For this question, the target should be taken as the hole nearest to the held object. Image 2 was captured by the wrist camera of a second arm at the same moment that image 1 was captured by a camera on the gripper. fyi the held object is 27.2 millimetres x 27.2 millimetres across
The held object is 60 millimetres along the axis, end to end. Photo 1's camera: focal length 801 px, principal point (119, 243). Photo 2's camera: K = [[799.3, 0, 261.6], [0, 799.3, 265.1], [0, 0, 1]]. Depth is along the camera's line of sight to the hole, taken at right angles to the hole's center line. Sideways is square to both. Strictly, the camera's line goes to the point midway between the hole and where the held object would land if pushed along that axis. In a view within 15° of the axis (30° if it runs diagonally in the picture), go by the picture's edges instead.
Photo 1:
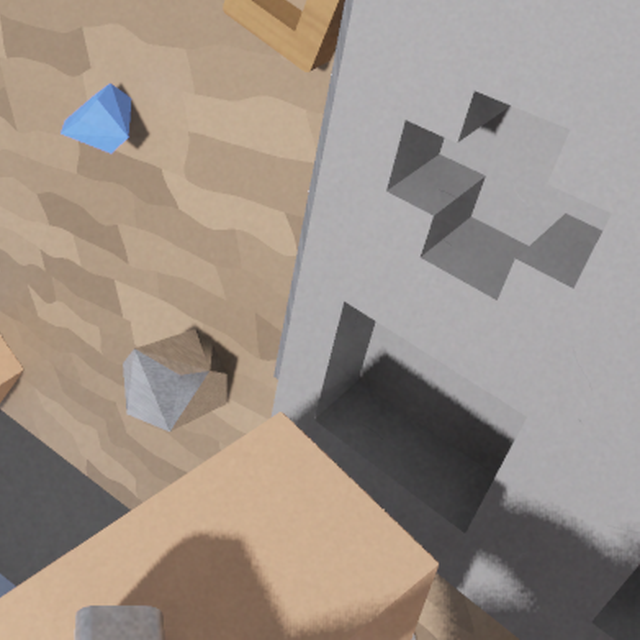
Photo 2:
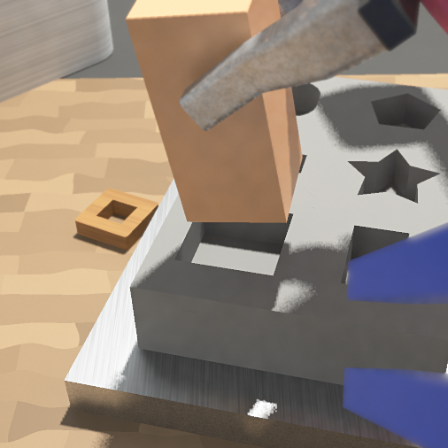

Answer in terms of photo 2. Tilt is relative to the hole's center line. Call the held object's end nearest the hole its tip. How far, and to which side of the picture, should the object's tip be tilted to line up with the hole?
10° to the left
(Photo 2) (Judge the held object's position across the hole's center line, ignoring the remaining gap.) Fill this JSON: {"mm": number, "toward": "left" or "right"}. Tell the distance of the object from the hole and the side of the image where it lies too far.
{"mm": 3.2, "toward": "right"}
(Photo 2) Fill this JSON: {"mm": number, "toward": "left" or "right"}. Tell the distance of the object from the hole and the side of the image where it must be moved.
{"mm": 3.2, "toward": "left"}
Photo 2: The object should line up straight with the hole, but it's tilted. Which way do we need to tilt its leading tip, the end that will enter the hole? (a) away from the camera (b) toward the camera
b
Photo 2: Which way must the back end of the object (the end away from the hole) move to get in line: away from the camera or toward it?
Away from the camera
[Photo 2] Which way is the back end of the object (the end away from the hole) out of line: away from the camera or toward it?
Toward it
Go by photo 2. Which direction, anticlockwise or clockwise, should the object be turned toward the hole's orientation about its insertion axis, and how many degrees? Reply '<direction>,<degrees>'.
clockwise,2
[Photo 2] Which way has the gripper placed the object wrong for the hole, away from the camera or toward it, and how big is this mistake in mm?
Toward the camera, 4.7 mm.
